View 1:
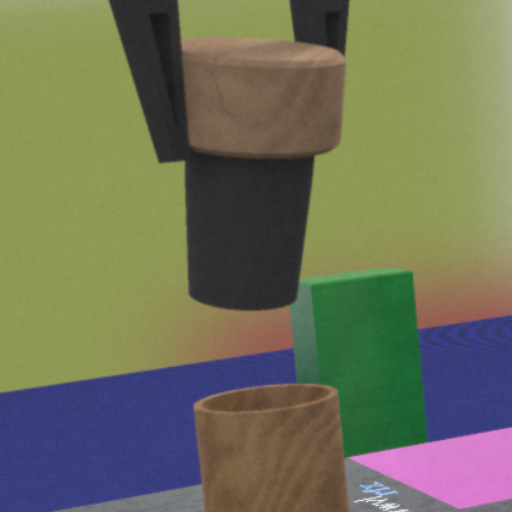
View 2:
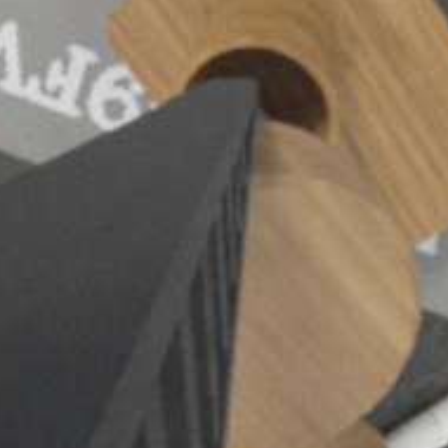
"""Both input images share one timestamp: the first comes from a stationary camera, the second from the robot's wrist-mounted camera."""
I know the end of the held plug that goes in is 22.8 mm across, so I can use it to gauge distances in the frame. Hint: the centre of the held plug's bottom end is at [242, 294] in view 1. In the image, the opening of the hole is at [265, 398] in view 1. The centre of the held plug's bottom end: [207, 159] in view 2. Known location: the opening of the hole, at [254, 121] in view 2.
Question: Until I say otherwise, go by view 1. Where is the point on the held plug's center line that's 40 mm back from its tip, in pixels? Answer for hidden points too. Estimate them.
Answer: [253, 74]
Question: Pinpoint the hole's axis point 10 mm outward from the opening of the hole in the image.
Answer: [260, 343]
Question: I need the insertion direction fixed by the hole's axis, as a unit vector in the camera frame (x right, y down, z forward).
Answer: [0.10, 0.99, 0.11]
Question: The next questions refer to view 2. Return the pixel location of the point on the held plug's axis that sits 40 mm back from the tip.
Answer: [257, 309]
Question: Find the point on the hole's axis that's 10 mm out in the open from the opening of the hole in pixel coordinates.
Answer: [248, 144]
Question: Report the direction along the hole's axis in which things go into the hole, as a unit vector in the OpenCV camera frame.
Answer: [0.00, -0.46, 0.89]
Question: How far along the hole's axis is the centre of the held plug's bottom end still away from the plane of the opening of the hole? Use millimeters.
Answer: 18.8 mm
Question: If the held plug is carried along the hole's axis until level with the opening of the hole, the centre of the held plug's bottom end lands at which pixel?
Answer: [222, 114]
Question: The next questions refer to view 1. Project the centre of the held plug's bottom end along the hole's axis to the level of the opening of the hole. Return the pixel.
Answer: [253, 395]
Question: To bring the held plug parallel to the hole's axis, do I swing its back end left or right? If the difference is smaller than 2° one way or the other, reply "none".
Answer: left
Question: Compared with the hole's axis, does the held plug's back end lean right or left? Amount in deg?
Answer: right, 8°
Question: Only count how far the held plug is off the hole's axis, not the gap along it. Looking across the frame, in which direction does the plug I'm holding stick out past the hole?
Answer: To the left.
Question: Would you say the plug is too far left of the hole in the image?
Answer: Yes
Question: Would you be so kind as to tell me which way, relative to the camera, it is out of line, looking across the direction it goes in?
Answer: Away from the camera
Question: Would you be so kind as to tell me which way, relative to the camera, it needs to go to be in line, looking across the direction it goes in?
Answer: Toward the camera
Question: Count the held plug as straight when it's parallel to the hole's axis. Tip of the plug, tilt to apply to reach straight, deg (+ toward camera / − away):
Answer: 11°
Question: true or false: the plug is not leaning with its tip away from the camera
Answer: false
